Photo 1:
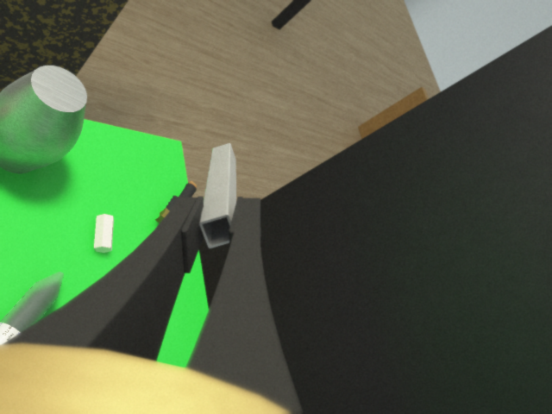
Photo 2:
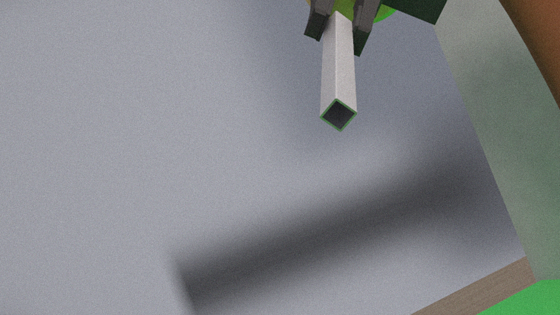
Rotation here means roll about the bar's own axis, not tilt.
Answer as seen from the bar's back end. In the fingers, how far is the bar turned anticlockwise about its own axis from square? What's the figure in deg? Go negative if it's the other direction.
16
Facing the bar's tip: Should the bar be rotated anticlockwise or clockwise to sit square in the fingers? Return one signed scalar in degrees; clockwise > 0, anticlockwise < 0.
-16
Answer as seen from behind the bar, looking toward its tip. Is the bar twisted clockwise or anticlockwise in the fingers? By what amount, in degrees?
16° anticlockwise
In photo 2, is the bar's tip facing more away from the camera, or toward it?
toward
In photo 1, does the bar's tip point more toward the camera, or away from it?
away
